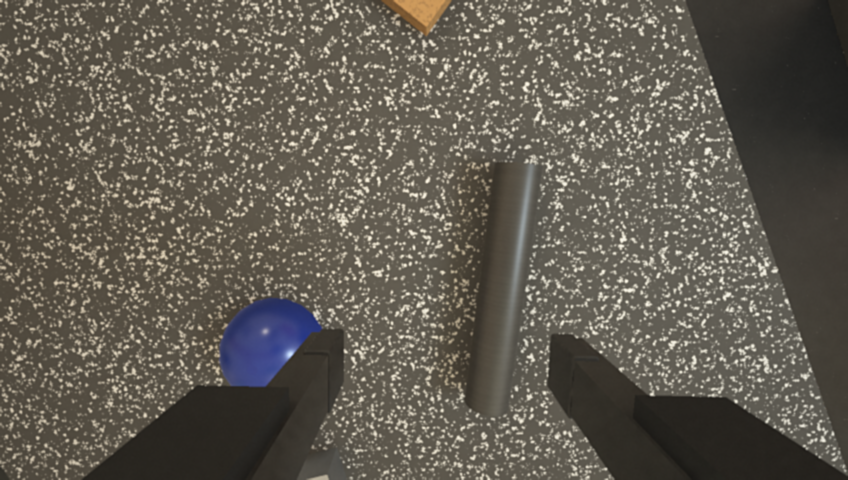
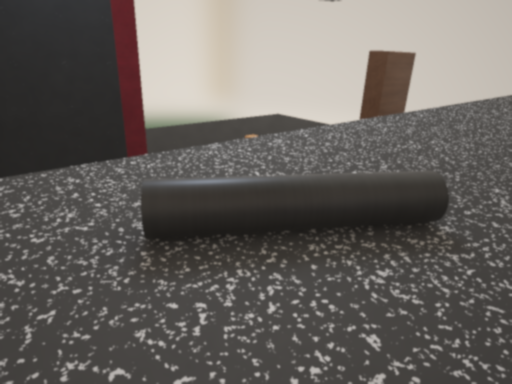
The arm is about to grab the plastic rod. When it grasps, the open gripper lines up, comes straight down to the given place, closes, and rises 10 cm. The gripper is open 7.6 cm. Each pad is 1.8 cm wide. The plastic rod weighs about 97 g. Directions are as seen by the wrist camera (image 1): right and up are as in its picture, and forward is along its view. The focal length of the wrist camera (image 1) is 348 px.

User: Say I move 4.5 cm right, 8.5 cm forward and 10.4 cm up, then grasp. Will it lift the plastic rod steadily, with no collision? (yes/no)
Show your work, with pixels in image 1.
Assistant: Open fingertips: [448, 140] and [571, 143]
Their height above the table: 1.5 cm
Way in: clear.
Between the pads: nothing. They close 0.4 cm to the side of it.
Answer: no
